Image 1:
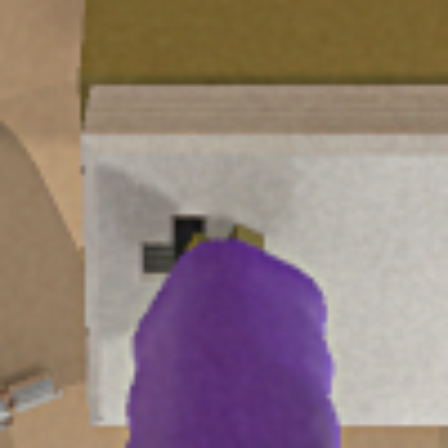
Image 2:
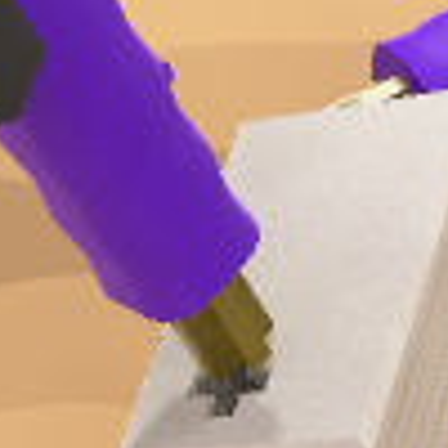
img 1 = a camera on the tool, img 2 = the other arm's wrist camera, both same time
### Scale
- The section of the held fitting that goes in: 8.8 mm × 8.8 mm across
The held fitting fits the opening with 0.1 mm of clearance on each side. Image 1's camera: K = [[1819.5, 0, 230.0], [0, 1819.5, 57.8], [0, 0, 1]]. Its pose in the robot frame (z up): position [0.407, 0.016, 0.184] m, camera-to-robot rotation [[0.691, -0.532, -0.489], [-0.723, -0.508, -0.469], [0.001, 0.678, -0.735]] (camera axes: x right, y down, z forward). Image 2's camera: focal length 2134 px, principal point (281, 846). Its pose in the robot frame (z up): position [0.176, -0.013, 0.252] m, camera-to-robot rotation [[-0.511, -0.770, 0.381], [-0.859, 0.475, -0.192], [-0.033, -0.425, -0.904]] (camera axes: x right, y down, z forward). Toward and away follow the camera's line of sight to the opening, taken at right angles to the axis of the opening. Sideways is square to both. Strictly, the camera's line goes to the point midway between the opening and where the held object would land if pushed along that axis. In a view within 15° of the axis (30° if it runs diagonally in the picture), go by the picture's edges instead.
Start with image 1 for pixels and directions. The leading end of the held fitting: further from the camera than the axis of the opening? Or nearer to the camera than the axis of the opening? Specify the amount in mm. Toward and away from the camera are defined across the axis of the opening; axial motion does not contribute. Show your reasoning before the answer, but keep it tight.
Image 1: tip at (228, 261), opening at (188, 261)
Image 2: tip at (240, 350), opening at (230, 380)
Let g be the gap along the axis, d the offset away from image 1's camera, and s the offset to the right in image 1
s ≈ 3.9 mm
In image 1 it looks -0.1 mm out along the axis: 0.42 g + 0.91 d - 0.02 s = -0.1
In image 2 it looks 2.0 mm out along the axis: 0.77 g - 0.44 d + 0.46 s = 2.0
Solving: g = 0.2 mm, d = -0.1 mm
Answer: nearer, 0.1 mm
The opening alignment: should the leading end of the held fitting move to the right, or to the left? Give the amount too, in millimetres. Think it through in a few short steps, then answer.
Tip at (228, 261), opening at (188, 261)
Gap along the axis ≈ 0.2 mm
Pushed straight in, it lands at (228, 261)
Its miss has a component of 39.8 px to the right
Scale that way ≈ 10.11 px/mm
Offset = 39.8 / 10.11 = 3.9 mm
Answer: left, 3.9 mm
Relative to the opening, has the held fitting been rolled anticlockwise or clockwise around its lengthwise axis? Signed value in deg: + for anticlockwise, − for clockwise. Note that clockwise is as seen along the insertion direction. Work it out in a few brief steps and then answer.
Across its tip, its midline runs from (191, 243) to (265, 280)
Matched to the opening, that would run from (186, 261) to (270, 261)
So it's rolled about 29° clockwise
Answer: -29
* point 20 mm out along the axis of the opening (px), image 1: (184, 357)
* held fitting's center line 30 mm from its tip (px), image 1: (229, 417)
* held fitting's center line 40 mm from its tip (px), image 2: (56, 68)
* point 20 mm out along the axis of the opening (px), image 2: (142, 251)
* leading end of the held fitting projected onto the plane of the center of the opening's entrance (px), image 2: (240, 352)
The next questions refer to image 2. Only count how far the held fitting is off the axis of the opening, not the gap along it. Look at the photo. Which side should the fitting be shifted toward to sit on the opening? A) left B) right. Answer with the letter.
A
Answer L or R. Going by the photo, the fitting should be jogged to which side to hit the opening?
L
